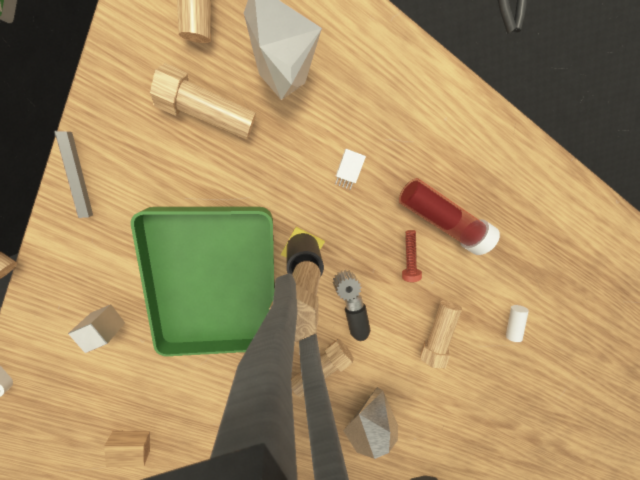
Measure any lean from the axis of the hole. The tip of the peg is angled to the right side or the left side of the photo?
It is angled to the right side.

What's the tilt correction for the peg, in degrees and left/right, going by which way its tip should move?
10° left

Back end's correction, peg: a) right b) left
a

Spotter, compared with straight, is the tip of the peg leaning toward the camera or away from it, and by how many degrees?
Away from the camera, 6°

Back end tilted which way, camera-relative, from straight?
Toward the camera.

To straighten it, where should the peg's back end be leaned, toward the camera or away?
It should be leaned away from the camera.
